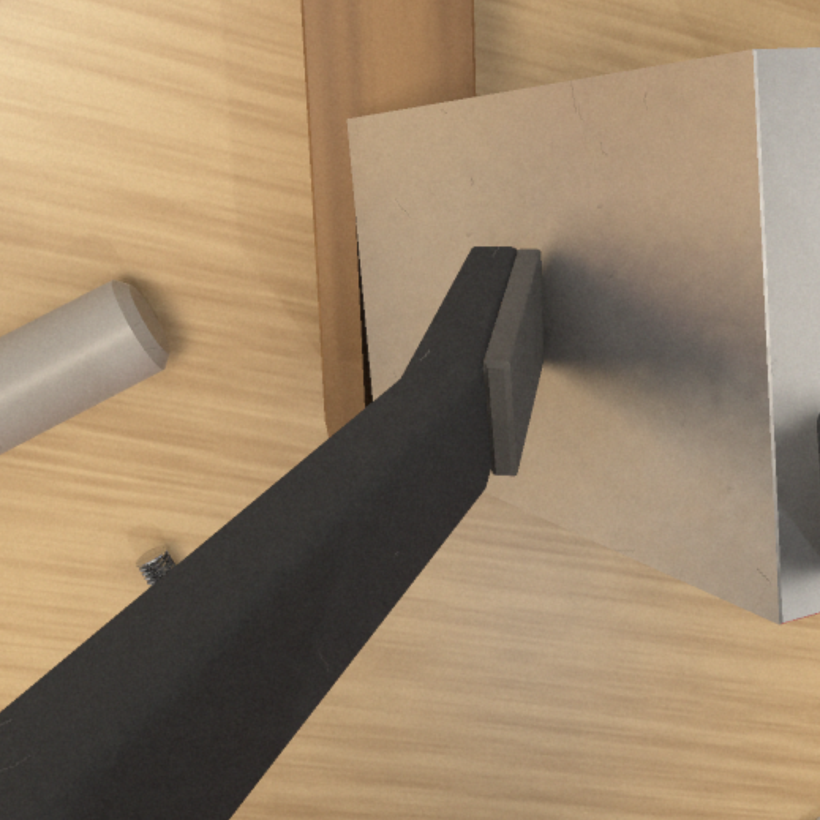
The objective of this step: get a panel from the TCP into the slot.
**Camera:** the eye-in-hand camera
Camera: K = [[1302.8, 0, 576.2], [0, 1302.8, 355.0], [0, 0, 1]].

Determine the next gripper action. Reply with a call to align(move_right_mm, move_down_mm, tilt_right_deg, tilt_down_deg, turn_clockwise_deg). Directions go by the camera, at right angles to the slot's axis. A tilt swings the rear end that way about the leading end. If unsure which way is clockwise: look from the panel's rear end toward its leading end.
align(0.0, 2.3, -19, 8, 1)
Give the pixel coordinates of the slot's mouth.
(382, 282)
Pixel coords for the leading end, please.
(384, 281)
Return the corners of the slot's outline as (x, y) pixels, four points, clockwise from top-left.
(351, 126), (401, 125), (412, 427), (365, 430)
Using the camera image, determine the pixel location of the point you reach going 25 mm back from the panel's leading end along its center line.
(455, 292)
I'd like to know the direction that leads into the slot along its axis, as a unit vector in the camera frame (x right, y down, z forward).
[-0.17, -0.27, 0.95]
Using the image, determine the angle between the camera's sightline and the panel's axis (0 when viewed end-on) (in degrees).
21°
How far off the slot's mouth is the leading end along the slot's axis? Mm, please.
Can't tell exactly when looking along the axis: probably 0 to 17 mm. A side view would help.
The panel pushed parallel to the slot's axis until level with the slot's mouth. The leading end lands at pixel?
(382, 267)
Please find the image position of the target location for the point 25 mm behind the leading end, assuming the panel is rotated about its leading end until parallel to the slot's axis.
(390, 325)
